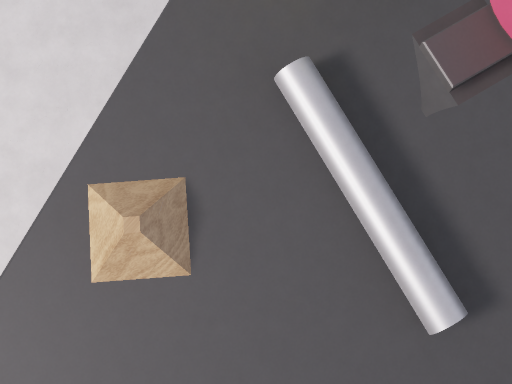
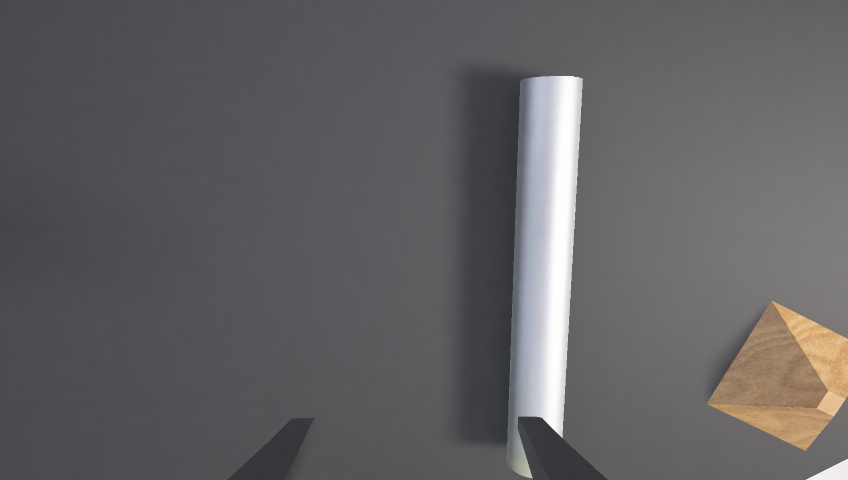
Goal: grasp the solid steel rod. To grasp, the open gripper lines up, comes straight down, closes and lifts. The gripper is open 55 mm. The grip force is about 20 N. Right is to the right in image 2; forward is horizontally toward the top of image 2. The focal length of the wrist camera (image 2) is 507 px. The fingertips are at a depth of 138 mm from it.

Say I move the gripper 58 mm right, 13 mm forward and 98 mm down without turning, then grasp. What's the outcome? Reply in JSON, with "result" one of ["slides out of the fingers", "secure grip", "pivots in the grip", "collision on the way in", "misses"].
{"result": "secure grip"}

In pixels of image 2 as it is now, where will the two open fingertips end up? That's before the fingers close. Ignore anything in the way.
[483, 281] and [602, 281]

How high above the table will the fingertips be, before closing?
6 mm
